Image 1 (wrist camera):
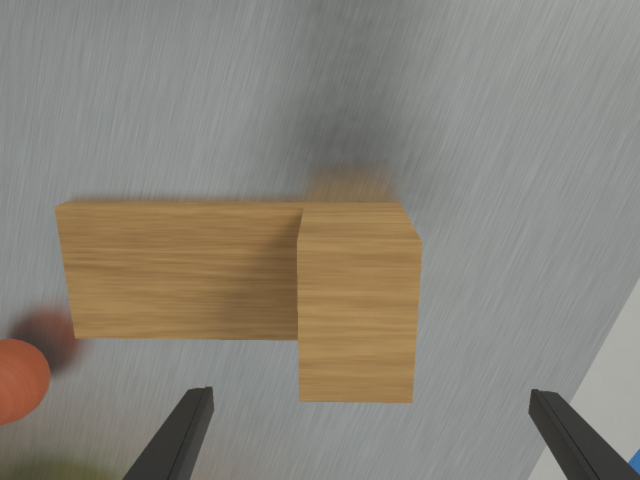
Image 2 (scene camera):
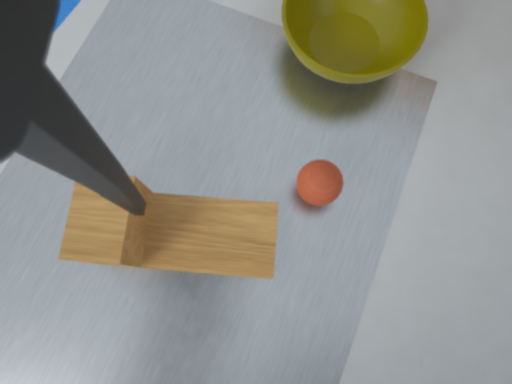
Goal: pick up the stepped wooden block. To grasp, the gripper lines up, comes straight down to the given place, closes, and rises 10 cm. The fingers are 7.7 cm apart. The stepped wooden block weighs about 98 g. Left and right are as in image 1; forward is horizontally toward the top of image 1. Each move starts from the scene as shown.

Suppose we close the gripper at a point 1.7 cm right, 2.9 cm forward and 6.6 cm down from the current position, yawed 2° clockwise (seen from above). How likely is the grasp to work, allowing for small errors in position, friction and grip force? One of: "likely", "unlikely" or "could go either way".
unlikely

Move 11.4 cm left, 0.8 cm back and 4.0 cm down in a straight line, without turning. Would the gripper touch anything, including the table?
No.

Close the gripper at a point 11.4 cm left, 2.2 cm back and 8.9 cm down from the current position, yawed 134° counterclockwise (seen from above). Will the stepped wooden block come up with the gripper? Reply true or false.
false

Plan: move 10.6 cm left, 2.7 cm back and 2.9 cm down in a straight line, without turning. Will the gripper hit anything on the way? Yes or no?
No

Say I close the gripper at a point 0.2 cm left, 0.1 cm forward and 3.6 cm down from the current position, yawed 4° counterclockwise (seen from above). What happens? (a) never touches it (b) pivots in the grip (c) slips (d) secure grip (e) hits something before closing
a

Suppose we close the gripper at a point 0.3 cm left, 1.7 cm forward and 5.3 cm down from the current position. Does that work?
Yes.

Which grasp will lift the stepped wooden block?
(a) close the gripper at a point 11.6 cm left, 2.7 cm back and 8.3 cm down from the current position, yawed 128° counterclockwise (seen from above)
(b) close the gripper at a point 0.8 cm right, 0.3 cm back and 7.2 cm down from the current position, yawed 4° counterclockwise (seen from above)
(b)

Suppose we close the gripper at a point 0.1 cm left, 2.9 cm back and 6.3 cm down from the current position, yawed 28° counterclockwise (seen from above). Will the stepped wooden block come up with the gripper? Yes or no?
No

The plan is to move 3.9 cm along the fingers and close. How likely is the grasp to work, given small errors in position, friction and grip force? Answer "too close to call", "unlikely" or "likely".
too close to call
